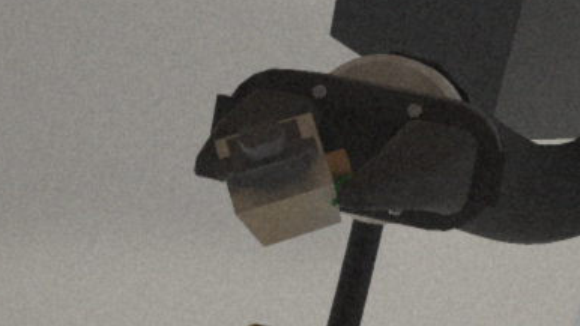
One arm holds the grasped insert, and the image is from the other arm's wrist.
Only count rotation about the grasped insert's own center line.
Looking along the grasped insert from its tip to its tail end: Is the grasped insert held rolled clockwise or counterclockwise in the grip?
Counterclockwise
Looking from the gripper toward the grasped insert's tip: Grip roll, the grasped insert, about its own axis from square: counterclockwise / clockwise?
Clockwise
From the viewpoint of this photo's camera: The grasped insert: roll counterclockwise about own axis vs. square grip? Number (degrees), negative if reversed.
+31
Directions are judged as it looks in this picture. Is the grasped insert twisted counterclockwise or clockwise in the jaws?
Counterclockwise
